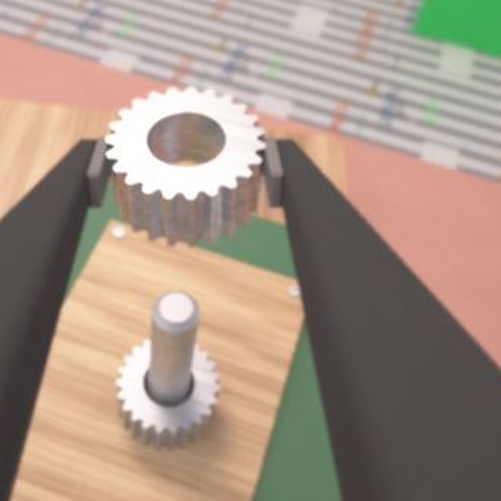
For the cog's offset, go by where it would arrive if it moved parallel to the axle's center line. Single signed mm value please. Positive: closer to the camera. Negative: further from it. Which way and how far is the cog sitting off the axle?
-1.6
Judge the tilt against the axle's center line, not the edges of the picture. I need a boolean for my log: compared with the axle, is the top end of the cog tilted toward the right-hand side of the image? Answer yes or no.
no
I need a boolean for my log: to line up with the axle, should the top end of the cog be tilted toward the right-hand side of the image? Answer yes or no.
yes
